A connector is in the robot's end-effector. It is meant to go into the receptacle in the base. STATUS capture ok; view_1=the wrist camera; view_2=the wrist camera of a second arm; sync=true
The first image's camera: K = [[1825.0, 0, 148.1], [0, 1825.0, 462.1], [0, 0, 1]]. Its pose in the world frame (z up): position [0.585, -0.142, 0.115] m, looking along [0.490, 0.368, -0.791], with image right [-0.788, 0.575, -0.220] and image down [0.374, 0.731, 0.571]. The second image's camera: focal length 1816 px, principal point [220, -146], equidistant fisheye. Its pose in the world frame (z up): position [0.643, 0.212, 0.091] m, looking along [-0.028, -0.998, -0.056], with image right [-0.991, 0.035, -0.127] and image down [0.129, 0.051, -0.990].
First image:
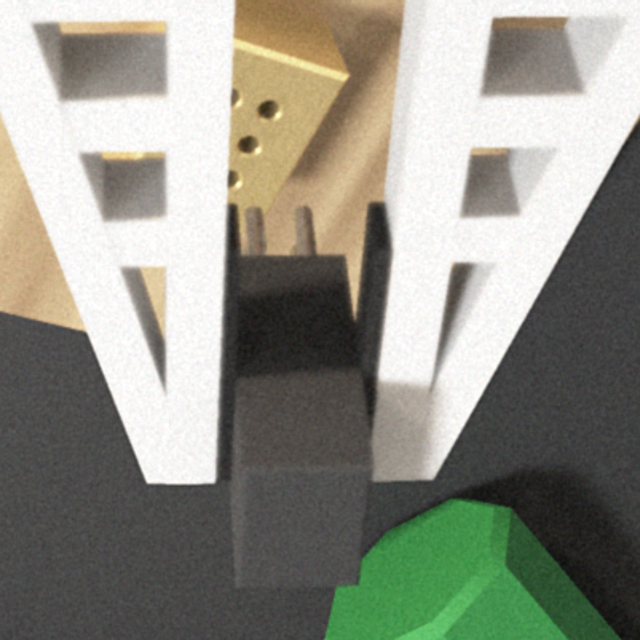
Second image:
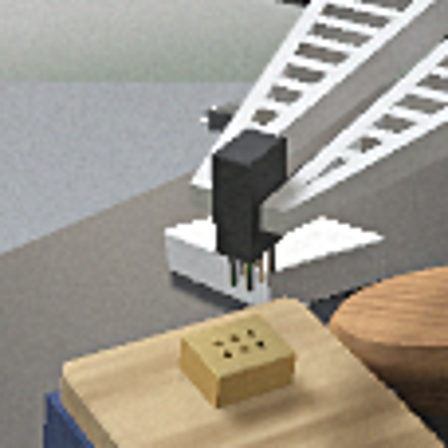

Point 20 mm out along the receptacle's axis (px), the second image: [250, 256]
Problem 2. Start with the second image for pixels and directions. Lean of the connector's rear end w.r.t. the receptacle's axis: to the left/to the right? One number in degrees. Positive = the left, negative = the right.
8
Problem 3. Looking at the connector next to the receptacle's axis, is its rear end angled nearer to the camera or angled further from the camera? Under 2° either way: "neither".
Further
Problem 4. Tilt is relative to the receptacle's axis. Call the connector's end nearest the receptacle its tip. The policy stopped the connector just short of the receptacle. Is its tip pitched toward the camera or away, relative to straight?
Its tip is pitched toward the camera.
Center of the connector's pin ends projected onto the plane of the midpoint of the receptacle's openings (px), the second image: [244, 342]
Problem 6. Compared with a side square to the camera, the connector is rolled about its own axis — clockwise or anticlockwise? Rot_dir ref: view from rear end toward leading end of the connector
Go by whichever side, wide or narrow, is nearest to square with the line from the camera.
Clockwise
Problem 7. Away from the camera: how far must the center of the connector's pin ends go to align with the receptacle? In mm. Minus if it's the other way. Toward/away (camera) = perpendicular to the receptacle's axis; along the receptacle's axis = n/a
-0.5
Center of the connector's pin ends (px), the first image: [275, 251]
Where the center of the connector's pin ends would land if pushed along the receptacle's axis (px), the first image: [236, 131]
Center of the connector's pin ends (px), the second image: [252, 277]
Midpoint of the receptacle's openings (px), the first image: [229, 140]
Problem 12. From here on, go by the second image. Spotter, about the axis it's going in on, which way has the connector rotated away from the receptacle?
Counterclockwise
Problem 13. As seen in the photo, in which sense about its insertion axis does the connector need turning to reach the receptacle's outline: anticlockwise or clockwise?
clockwise
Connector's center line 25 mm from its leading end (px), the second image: [248, 155]
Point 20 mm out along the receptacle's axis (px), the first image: [283, 305]
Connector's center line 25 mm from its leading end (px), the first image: [300, 506]
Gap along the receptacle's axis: 15.0 mm
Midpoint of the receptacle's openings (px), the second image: [239, 343]
